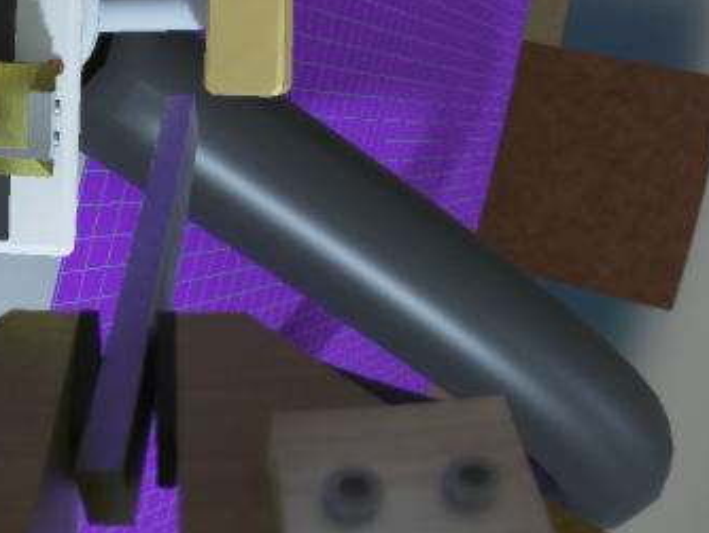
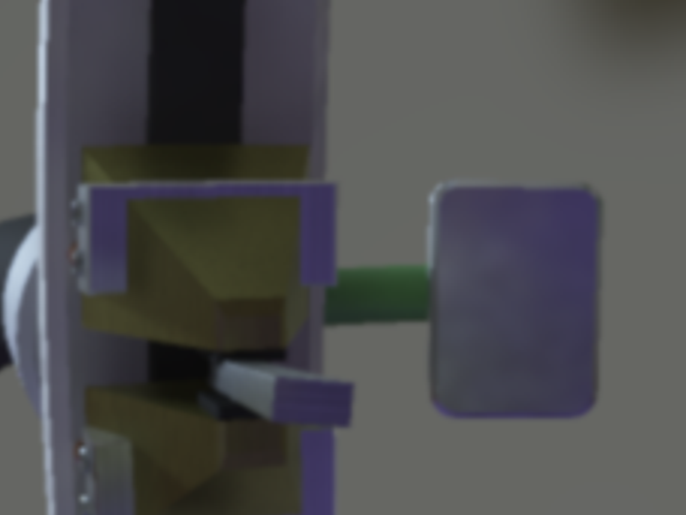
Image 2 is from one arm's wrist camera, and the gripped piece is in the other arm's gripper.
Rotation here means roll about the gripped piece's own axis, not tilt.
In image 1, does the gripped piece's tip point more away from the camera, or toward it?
Away
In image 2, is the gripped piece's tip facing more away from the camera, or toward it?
Toward
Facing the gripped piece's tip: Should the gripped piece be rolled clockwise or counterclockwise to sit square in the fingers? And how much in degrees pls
Counterclockwise, 7°
